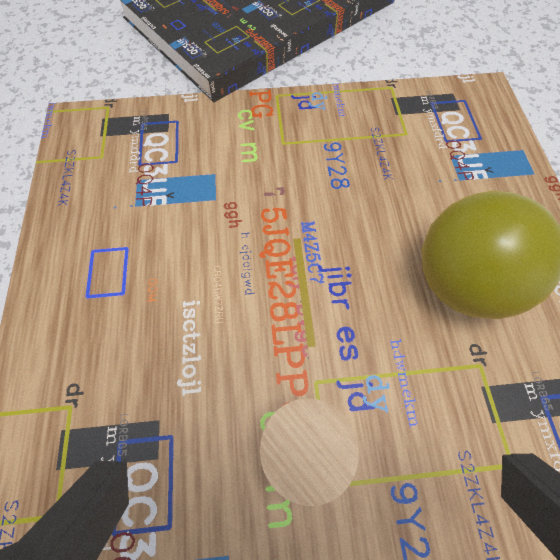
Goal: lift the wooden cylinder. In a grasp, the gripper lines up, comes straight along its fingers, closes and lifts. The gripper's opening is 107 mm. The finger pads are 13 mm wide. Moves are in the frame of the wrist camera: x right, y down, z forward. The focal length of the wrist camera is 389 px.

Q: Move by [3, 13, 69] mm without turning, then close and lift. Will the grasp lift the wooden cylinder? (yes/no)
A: yes
